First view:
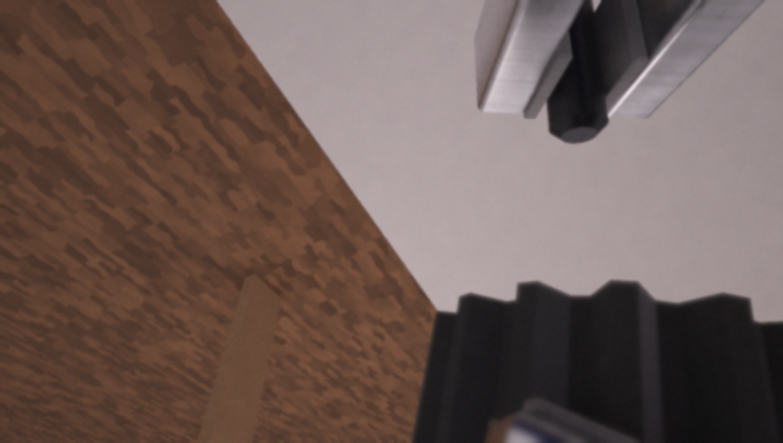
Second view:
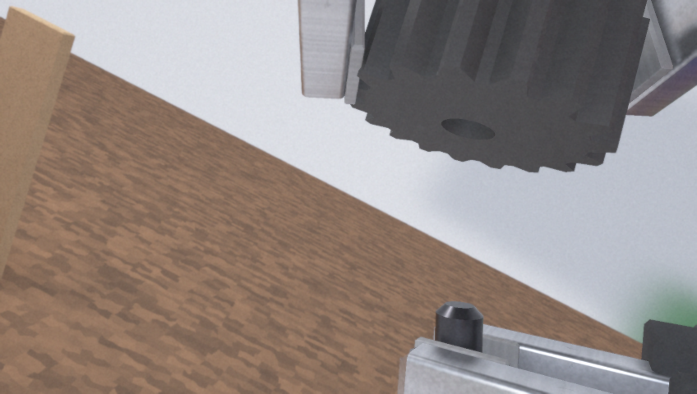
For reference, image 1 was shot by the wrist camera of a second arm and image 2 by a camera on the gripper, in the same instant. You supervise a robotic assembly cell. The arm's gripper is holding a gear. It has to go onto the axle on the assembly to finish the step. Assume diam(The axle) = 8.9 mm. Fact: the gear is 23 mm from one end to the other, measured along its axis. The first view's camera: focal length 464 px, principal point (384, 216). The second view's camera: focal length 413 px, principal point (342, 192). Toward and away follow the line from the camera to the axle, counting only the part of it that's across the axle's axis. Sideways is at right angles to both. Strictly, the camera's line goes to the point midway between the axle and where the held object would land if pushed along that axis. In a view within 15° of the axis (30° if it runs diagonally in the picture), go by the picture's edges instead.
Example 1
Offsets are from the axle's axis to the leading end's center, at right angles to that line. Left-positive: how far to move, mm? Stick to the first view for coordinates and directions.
1.4 mm

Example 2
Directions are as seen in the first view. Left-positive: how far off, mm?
-1.4 mm

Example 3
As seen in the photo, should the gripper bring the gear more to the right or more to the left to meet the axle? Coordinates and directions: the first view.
It should bring it more to the left.

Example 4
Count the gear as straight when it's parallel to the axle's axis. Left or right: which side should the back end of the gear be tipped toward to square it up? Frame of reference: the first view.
Right

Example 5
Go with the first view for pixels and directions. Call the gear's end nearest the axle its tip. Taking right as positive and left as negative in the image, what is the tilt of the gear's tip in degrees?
5.6°

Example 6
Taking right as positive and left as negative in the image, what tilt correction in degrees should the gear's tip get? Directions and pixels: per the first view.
-5.6°

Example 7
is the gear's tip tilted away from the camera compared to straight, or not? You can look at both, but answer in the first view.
yes
